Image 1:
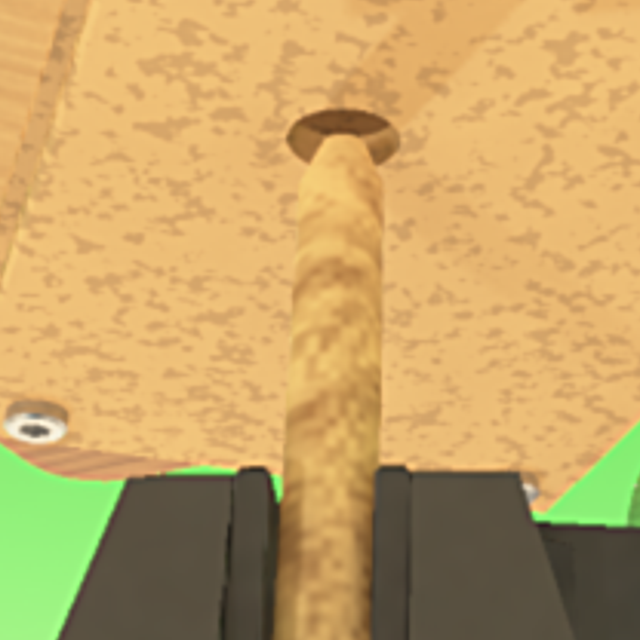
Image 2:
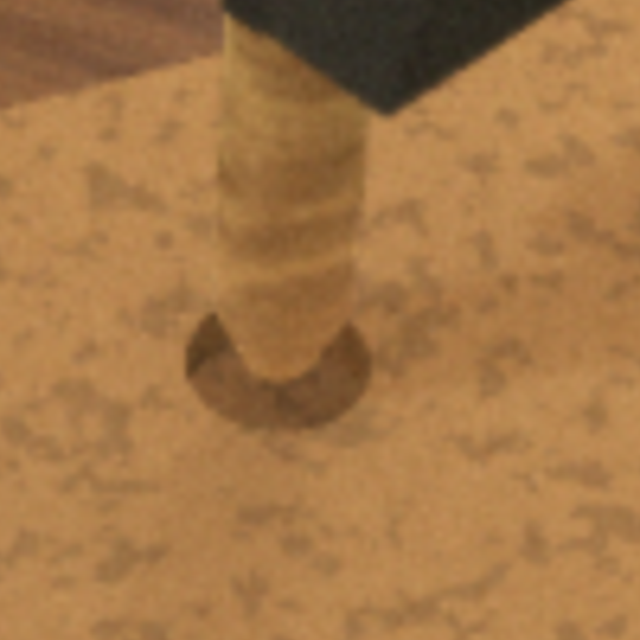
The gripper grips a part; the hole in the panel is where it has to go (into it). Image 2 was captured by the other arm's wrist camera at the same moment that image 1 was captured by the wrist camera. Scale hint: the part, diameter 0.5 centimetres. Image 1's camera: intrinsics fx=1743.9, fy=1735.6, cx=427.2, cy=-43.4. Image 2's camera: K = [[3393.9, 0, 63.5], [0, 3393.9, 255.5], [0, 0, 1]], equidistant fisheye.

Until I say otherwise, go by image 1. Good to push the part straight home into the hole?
Yes. It's lined up and straight, so push it straight in.
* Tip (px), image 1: (343,146)
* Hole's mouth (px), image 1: (343,140)
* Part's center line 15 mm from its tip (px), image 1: (334,384)
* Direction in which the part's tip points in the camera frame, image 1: [0.00, -0.77, 0.64]
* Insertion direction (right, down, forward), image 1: [0.00, -0.77, 0.64]
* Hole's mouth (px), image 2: (278,362)
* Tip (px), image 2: (278,355)
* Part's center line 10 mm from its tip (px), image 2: (292,150)
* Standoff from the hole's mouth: 0.4 mm
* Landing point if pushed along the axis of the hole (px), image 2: (278,362)
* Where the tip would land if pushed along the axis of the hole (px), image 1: (343,140)
